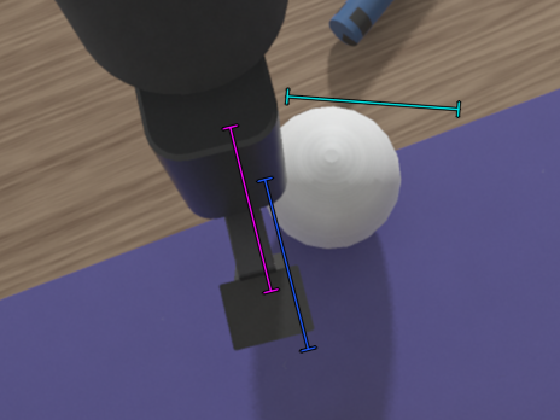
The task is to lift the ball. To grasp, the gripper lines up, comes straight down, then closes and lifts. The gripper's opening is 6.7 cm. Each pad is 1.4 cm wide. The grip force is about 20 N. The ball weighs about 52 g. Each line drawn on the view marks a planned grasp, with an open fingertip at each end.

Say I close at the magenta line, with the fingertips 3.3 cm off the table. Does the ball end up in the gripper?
No
